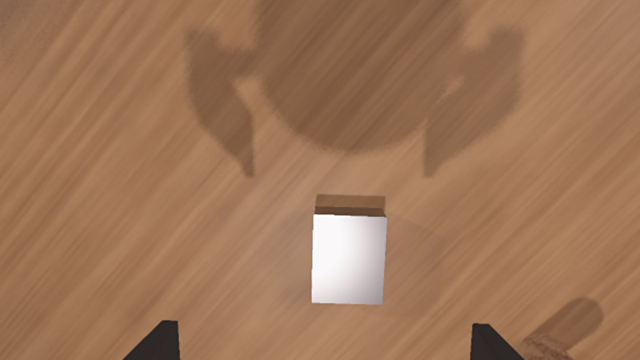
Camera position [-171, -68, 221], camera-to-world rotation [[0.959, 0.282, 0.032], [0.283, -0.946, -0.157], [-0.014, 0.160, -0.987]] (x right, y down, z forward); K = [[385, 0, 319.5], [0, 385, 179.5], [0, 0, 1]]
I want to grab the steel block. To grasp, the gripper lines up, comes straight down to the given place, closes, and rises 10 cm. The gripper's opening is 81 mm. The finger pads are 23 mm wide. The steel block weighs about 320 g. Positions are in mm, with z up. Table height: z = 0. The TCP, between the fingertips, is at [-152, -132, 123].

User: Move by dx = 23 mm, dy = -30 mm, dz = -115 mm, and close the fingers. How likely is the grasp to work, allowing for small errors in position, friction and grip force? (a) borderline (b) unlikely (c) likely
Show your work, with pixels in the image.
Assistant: Open fingertips: [278, 293] and [416, 294]
Their height above the table: 8 mm
Way in: clear.
The fingers overlap it by 13 mm from their tips.
Width at the pads: 38 mm
Once gripped, the pads press on it head-on.
Weight: about 320 g
Center of mass: [347, 253], 22 mm horizontally from the middle of where it's gripped
The pads can hold that.
Answer: c
